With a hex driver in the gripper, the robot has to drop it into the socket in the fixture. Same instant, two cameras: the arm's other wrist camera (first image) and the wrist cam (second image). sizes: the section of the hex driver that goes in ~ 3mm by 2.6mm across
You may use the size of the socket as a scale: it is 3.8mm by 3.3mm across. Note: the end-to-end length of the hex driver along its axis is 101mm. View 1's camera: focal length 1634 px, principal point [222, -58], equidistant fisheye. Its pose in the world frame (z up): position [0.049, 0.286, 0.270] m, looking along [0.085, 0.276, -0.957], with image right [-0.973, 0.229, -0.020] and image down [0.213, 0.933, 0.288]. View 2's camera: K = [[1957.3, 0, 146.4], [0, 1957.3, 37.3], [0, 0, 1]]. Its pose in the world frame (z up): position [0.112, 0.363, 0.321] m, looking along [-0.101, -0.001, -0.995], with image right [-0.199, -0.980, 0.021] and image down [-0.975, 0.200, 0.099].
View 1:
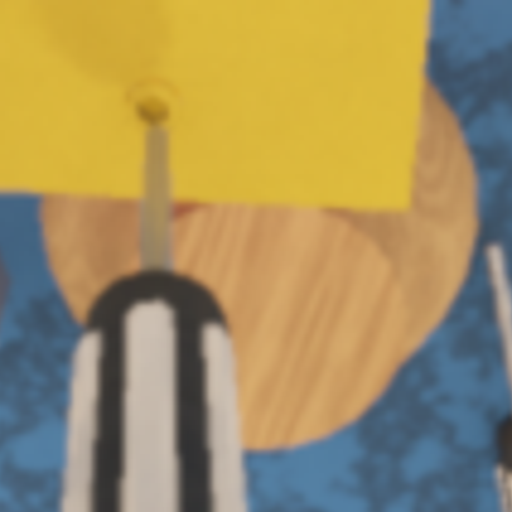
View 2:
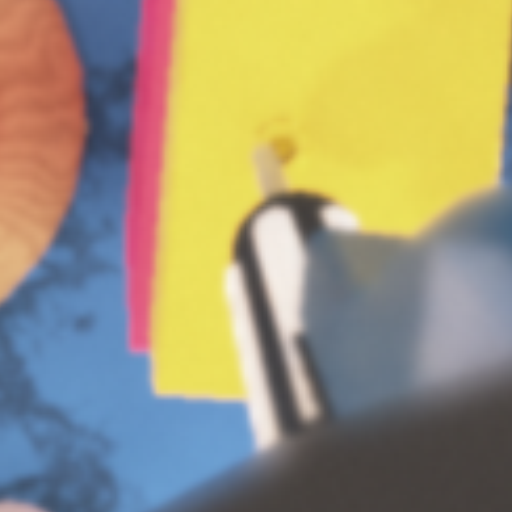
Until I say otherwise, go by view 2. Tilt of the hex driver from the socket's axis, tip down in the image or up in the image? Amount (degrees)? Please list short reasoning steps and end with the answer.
Tip at [263, 156]
30 mm back along its center line: [286, 223]
If it were straight, that would be at [288, 206]
The difference has a component of 17.4 px down in the image
At about 10.3 px/mm, that's 17.4 / 10.3 = 1.7 mm
Its back end leans asin(1.7 / 30) = 3° that way, so its tip points up in the image
Answer: up, 3 degrees
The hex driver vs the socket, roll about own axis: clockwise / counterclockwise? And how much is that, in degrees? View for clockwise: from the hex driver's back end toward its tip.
Unclear from this view: probably between 19 degrees clockwise and 18 degrees counterclockwise. I'd look again from closer, or from another side.
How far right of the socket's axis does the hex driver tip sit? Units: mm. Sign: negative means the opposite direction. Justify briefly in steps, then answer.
Tip at [263, 156], socket at [281, 150]
Gap along the axis ≈ 2.0 mm
Pushed straight in, it lands at [262, 153]
Its miss has a component of 19.3 px left
Scale that way ≈ 8.92 px/mm
Offset = 19.3 / 8.92 = 2.2 mm
Answer: -2.2
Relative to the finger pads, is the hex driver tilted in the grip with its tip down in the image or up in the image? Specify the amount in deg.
up, 3 degrees
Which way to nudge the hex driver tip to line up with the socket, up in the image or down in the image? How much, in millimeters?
up, 0.4 mm
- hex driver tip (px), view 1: [156, 136]
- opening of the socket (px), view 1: [153, 111]
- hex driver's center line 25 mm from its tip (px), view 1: [156, 241]
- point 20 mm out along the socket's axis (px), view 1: [141, 189]
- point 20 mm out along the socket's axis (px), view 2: [298, 181]
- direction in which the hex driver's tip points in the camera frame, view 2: [-0.02, -0.16, 0.99]
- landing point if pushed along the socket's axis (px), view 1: [157, 129]
